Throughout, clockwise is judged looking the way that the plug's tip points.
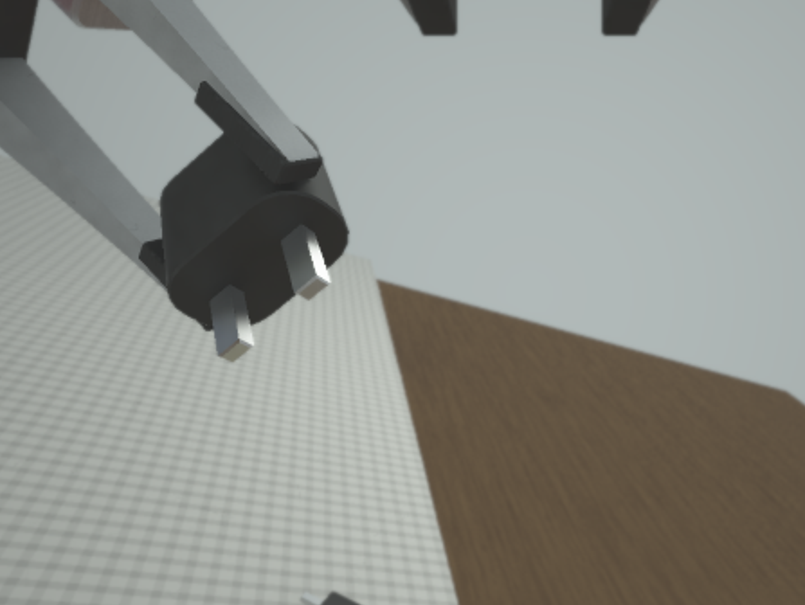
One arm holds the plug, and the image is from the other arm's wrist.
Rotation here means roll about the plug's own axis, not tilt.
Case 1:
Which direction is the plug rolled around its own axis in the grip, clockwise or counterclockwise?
counterclockwise
